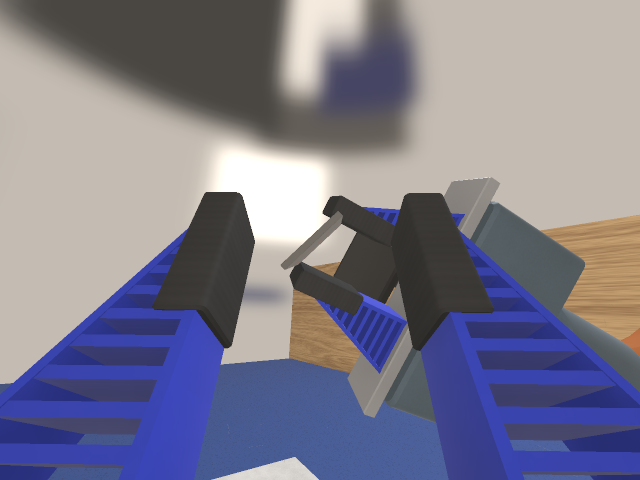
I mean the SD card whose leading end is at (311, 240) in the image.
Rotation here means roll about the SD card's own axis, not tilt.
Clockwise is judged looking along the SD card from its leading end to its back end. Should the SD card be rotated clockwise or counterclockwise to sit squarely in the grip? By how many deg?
Counterclockwise, 20°
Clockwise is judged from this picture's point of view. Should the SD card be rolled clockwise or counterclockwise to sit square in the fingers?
Counterclockwise
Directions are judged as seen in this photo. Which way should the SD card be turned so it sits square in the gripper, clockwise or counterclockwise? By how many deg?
Counterclockwise, 20°
